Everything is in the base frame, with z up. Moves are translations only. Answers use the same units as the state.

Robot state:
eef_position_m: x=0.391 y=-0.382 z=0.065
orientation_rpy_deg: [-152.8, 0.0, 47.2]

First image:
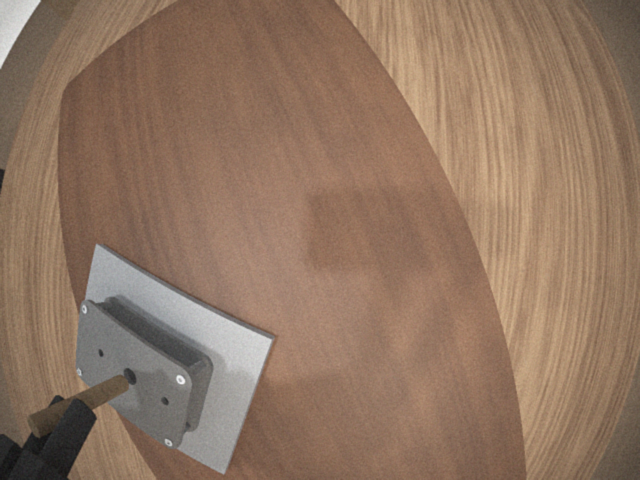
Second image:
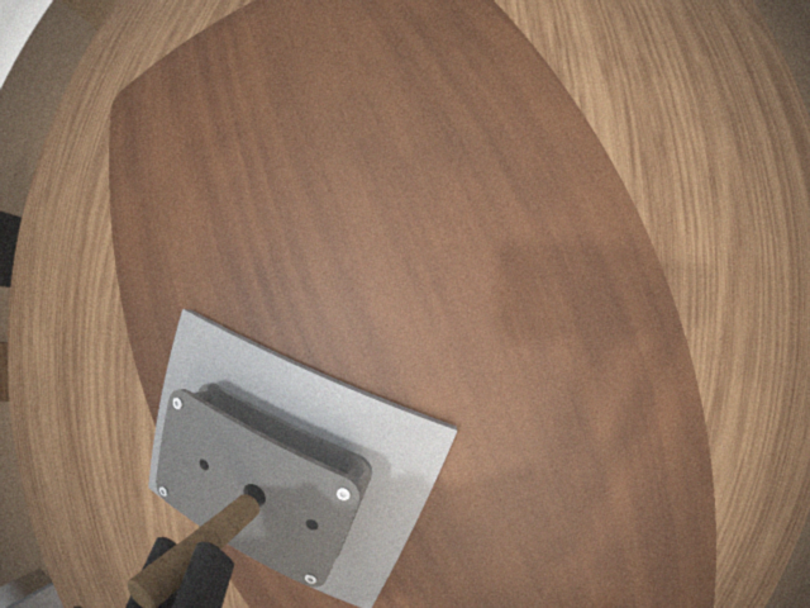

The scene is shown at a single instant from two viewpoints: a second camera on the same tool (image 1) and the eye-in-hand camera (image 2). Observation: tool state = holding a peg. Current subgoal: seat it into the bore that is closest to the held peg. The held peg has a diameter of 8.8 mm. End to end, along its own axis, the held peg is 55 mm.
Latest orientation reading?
[-152.8, 0.0, 47.2]
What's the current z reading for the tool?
0.065
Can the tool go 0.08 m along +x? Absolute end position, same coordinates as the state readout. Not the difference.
x=0.471 y=-0.382 z=0.065
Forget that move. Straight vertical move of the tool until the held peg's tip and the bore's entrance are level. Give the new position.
x=0.391 y=-0.382 z=0.058
